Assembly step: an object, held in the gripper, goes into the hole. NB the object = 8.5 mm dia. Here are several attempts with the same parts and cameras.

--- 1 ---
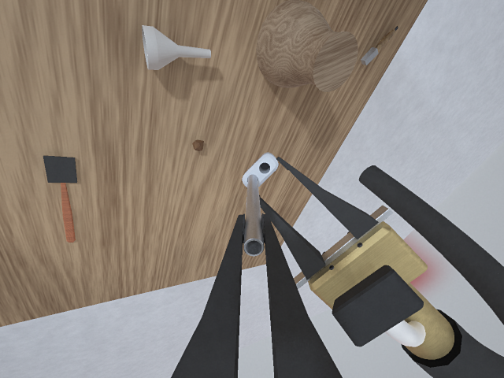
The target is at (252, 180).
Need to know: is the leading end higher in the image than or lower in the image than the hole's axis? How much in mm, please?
1.4 mm higher
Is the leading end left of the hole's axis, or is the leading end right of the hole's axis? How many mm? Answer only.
0.2 mm right
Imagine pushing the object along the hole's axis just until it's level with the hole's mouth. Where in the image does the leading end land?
(252, 178)
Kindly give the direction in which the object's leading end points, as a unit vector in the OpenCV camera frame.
[0.00, -0.31, 0.95]

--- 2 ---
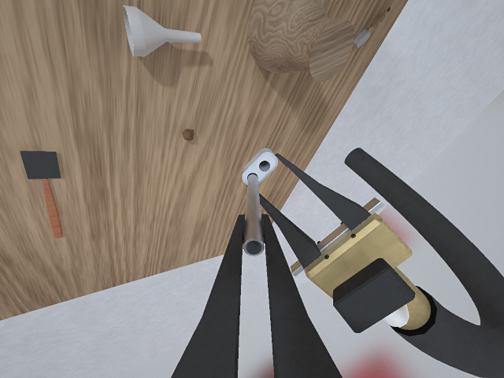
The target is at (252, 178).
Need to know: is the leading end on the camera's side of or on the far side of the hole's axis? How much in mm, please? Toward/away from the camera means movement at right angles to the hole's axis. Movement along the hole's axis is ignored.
0.0 mm
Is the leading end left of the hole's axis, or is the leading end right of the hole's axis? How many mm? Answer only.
0.0 mm
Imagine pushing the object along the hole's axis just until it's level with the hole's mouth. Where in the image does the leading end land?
(252, 178)
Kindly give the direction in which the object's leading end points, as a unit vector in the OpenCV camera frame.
[0.00, -0.31, 0.95]

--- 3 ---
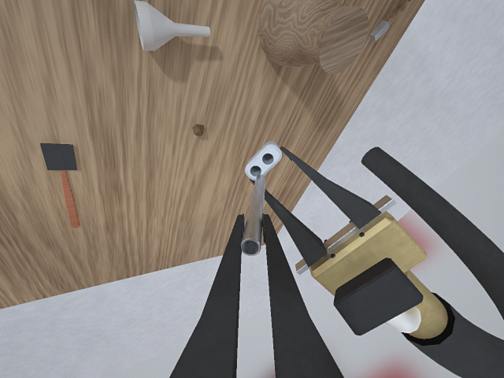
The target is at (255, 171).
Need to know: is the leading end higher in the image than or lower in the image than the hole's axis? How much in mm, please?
6.8 mm lower
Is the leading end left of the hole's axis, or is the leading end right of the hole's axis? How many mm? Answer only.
4.5 mm right
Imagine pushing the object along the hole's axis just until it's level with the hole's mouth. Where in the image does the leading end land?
(260, 178)
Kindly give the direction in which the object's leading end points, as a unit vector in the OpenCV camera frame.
[0.08, -0.31, 0.95]

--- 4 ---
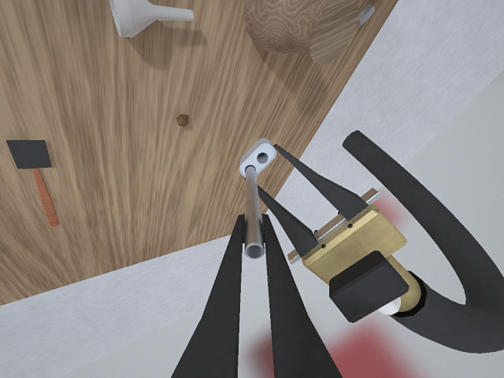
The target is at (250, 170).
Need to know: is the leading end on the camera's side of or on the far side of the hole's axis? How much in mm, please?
0.2 mm to the far side
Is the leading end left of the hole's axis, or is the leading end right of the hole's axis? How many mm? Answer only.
0.3 mm right
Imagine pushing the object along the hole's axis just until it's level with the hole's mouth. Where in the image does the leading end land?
(250, 170)
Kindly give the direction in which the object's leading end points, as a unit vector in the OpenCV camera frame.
[-0.02, -0.39, 0.92]

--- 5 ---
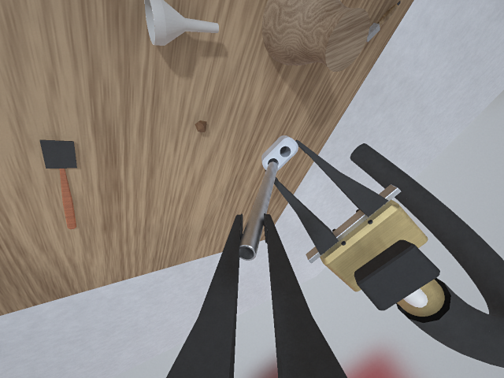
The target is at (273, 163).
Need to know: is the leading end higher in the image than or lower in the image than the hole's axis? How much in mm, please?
0.0 mm
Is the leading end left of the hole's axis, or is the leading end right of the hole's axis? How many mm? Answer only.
1.4 mm left
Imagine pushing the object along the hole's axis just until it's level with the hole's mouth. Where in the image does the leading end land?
(271, 163)
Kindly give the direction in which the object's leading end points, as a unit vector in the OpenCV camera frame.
[0.19, -0.43, 0.88]

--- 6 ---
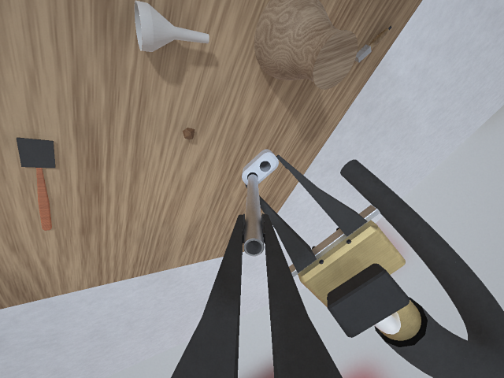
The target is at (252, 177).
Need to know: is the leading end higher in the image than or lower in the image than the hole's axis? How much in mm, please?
0.4 mm lower
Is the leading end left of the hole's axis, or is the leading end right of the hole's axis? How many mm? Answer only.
0.1 mm right
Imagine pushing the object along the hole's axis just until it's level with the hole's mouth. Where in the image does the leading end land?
(252, 178)
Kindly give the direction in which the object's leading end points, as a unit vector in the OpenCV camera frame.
[0.00, -0.31, 0.95]

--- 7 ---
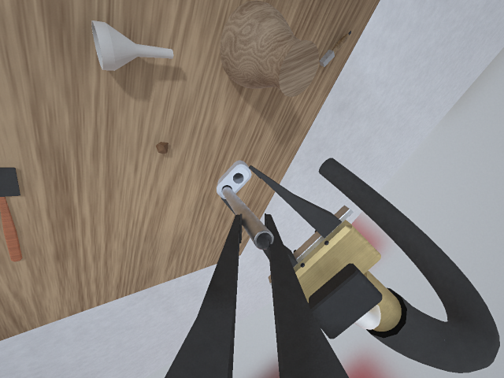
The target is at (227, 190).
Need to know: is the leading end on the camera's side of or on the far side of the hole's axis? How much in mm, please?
0.3 mm to the camera's side
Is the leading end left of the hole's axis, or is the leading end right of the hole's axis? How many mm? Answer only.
0.0 mm
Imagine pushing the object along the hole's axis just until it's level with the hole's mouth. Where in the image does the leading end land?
(227, 190)
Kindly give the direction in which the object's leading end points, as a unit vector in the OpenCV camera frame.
[-0.25, -0.18, 0.95]

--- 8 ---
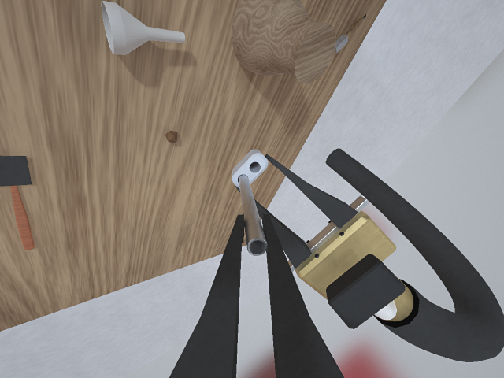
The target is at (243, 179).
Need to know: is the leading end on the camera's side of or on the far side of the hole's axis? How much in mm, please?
0.3 mm to the camera's side
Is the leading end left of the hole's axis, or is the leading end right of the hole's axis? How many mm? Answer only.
0.4 mm right
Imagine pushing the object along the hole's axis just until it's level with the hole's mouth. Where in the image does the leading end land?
(243, 179)
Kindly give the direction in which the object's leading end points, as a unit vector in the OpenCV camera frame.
[-0.09, -0.30, 0.95]
